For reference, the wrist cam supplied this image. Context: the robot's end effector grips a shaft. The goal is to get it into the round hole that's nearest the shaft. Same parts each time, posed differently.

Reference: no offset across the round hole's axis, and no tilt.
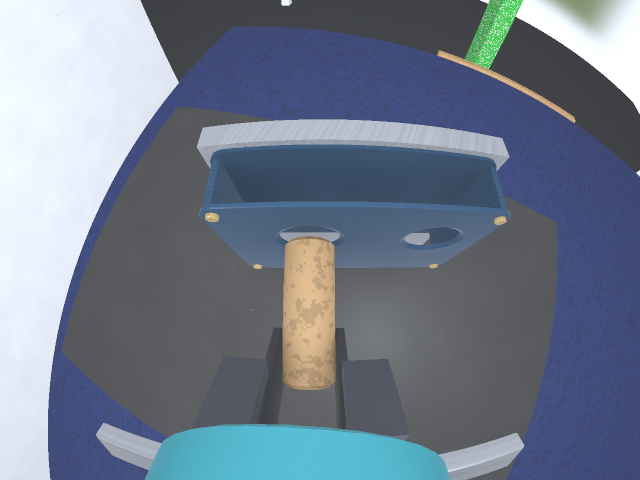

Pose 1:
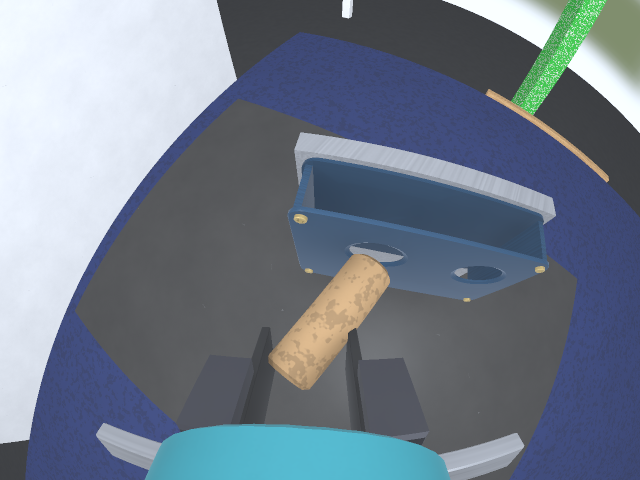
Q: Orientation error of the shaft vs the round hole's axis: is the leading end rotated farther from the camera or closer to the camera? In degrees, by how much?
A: farther, 11°
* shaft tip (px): (372, 267)

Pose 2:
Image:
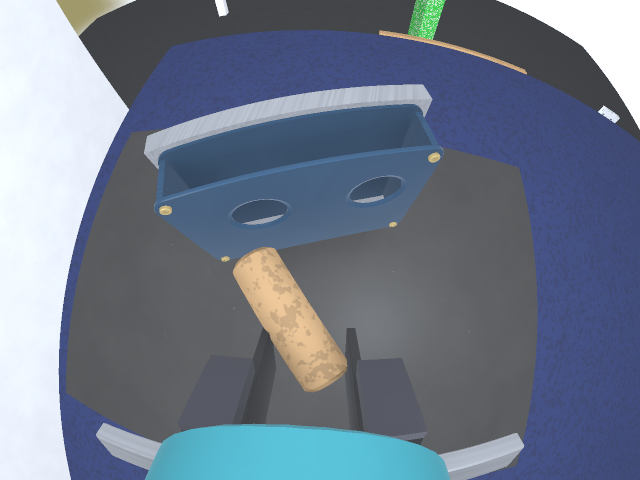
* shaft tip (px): (252, 258)

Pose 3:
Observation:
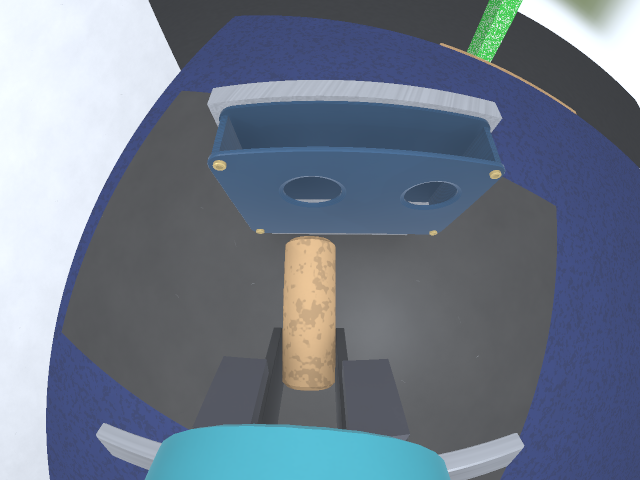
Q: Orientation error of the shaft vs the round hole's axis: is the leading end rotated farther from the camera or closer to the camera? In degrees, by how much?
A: 0°
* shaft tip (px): (310, 242)

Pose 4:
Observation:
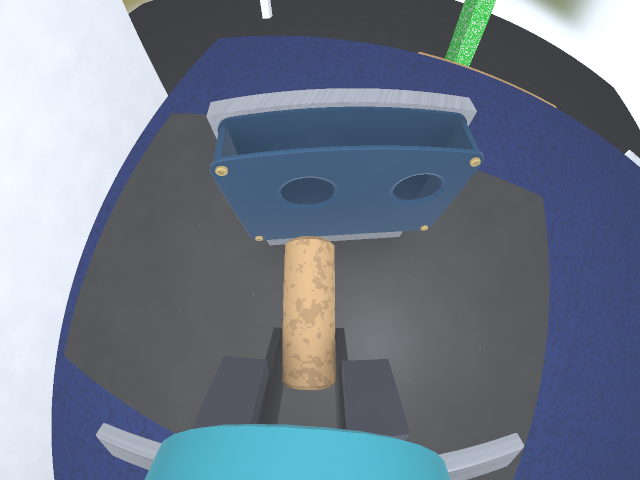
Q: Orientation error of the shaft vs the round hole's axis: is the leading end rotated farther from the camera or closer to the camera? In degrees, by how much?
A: closer, 2°
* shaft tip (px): (309, 243)

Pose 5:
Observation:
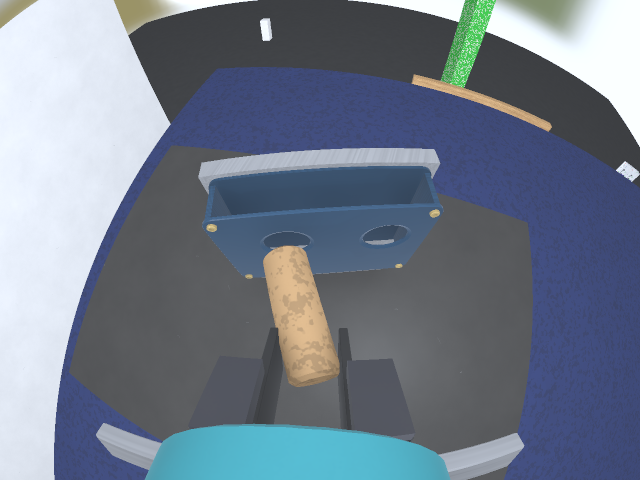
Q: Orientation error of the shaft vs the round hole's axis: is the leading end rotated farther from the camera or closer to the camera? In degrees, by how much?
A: farther, 13°
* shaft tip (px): (284, 256)

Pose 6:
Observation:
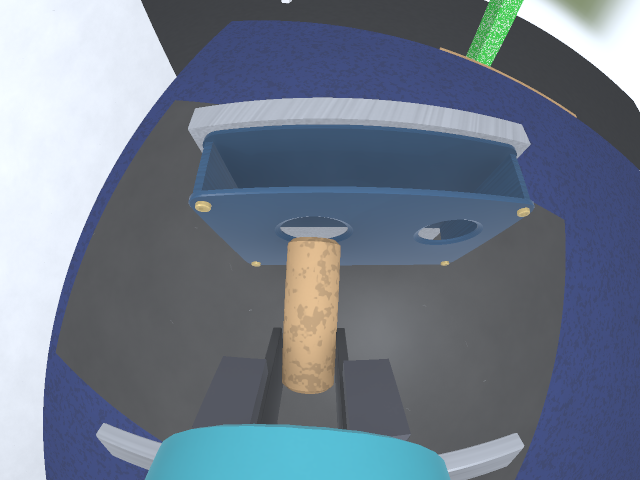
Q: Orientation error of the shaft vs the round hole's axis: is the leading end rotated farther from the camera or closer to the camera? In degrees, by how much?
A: closer, 10°
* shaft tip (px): (314, 240)

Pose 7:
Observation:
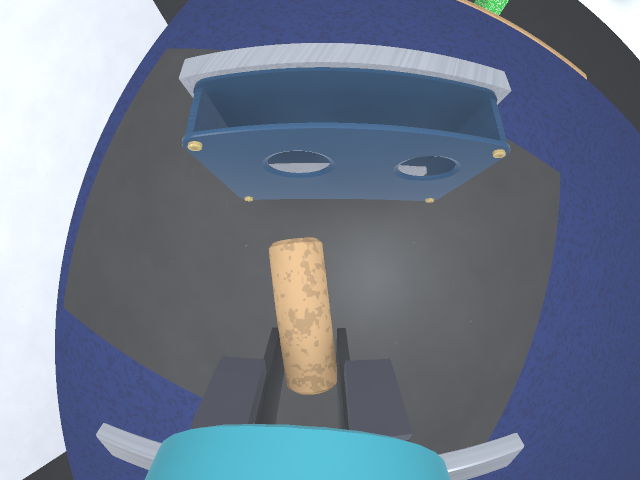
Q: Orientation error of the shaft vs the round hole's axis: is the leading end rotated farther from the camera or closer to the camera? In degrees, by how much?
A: farther, 1°
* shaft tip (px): (294, 241)
